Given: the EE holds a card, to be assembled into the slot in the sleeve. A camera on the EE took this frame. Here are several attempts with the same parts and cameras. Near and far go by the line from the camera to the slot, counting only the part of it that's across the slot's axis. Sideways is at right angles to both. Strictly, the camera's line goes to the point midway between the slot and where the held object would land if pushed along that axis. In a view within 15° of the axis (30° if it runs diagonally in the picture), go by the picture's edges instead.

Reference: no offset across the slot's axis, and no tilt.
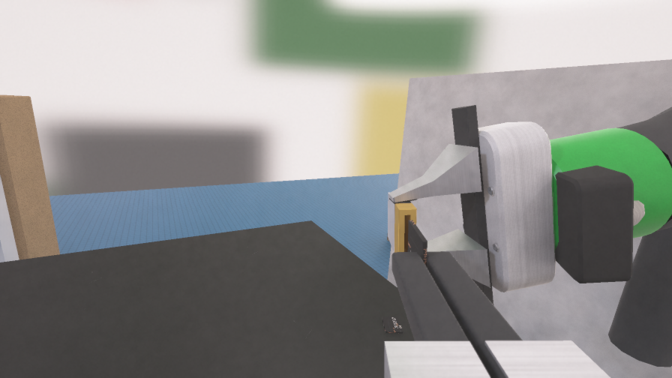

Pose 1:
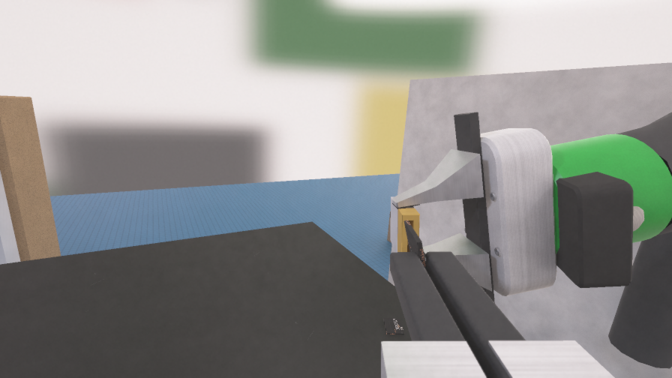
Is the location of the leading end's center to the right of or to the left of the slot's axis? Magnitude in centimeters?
Left, 0.02 cm

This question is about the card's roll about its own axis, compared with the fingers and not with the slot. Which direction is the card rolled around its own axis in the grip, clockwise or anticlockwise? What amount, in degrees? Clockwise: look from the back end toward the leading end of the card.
Anticlockwise, 11.5°

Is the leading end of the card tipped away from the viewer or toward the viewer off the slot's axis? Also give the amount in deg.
0.0°

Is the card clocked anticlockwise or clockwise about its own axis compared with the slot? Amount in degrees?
Anticlockwise, 11.5°

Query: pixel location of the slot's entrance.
[410, 241]

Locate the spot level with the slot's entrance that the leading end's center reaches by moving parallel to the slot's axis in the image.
[406, 235]
